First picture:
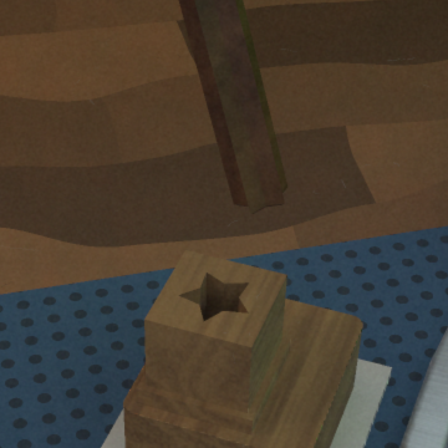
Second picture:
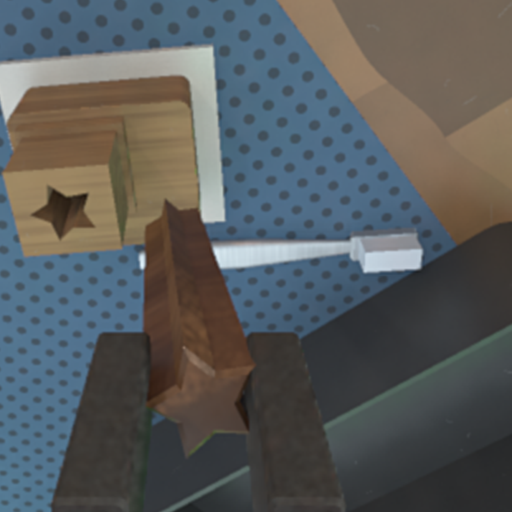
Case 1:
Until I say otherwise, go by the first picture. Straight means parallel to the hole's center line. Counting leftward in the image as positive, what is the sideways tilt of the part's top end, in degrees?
16°
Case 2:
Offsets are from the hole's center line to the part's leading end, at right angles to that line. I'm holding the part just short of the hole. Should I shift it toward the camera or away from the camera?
I should shift it toward the camera.
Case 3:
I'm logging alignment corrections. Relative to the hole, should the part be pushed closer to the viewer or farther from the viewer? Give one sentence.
It should be pushed closer to the viewer.
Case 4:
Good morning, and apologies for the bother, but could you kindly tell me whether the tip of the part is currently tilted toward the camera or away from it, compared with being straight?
Toward
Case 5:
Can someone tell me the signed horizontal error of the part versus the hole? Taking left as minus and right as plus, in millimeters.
+10.5 mm
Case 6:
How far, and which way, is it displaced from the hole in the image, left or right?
10.5 mm right
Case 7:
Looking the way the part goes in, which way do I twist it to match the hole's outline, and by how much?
Counterclockwise, 5°
